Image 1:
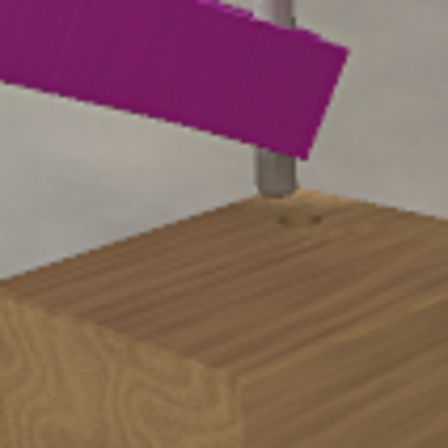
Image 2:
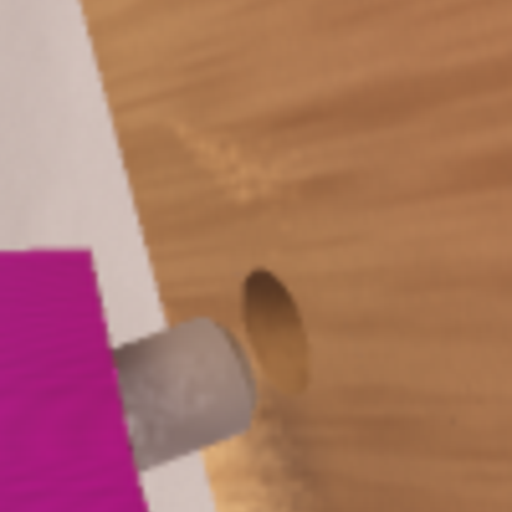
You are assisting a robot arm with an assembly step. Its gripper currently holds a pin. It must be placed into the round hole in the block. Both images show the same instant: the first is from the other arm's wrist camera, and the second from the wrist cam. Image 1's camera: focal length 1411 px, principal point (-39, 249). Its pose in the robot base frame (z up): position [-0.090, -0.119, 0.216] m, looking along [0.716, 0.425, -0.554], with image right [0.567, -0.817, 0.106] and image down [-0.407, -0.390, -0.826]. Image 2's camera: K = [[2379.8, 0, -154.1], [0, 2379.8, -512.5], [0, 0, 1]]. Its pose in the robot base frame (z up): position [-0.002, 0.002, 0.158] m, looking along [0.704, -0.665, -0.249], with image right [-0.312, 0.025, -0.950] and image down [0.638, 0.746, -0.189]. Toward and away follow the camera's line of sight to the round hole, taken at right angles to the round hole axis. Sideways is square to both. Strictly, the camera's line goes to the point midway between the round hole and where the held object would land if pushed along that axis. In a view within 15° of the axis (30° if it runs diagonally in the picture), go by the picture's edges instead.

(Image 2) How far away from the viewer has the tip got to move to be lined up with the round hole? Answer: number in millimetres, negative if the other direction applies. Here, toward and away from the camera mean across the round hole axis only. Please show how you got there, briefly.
Image 2: tip at (236, 368), round hole at (275, 332)
Image 1: tip at (276, 195), round hole at (299, 219)
Let g be the gap along the axis, d the offset away from image 2's camera, and s the offset downward in image 2
s ≈ 1.4 mm
In image 2 it looks 2.9 mm out along the axis: 0.89 g + 0.45 d = 2.9
In image 1 it looks -3.9 mm across the axis (right is positive): 0.59 d - 0.81 s = -3.9
Solving: g = 5.6 mm, d = -4.7 mm
Final answer: 4.7
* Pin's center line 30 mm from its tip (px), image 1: (274, 26)
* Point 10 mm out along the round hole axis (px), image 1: (298, 166)
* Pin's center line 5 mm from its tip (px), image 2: (163, 396)
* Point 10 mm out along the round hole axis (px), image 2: (137, 373)
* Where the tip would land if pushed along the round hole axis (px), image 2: (316, 344)
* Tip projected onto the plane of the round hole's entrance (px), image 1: (277, 225)

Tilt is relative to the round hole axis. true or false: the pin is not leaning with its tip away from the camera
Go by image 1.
true

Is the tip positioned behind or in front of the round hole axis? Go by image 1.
In front

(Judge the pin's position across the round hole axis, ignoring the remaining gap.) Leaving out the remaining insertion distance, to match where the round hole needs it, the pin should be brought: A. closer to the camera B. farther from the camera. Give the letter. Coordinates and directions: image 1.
B
